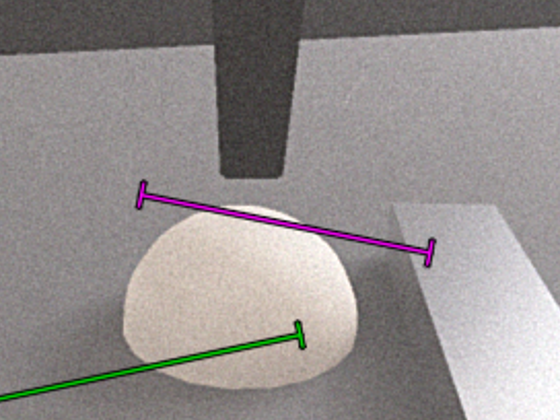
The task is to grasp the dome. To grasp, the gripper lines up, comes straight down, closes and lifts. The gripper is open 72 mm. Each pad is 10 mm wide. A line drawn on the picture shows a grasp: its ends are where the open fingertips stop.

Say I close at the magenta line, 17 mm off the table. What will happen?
It slips out as the fingers close.
